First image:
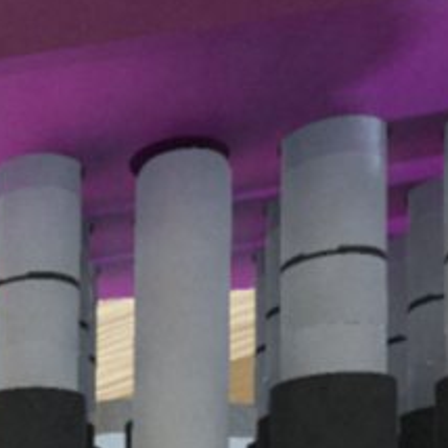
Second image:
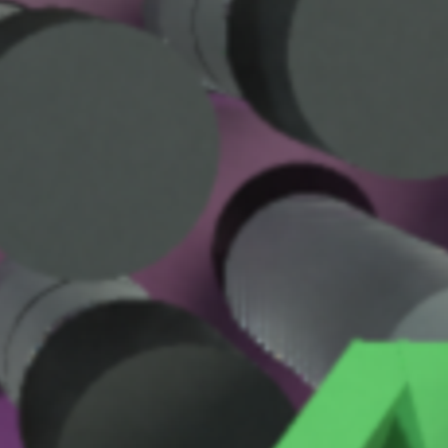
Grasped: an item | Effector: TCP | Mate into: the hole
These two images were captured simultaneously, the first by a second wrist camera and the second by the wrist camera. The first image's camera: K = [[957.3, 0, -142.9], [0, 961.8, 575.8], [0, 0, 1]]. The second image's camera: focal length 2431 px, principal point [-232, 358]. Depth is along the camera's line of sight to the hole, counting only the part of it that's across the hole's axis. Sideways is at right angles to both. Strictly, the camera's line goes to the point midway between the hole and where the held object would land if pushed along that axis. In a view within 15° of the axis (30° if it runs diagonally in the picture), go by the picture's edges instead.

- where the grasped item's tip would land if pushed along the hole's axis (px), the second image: [294, 268]
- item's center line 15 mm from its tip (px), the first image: [181, 319]
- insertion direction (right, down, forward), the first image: [0.03, -1.00, 0.06]
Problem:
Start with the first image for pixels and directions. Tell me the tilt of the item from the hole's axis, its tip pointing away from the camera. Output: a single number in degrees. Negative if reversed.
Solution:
0
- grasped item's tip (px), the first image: [183, 169]
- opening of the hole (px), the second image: [296, 247]
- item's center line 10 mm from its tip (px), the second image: [348, 302]
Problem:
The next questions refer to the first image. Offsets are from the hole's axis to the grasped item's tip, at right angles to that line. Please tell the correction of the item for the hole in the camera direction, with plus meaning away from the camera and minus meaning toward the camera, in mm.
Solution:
+1 mm
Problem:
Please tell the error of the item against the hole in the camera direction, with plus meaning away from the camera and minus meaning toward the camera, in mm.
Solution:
-1 mm
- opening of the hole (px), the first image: [178, 160]
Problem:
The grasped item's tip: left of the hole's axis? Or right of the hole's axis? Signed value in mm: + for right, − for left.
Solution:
0
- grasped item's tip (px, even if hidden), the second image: [301, 272]
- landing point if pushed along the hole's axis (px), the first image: [183, 154]
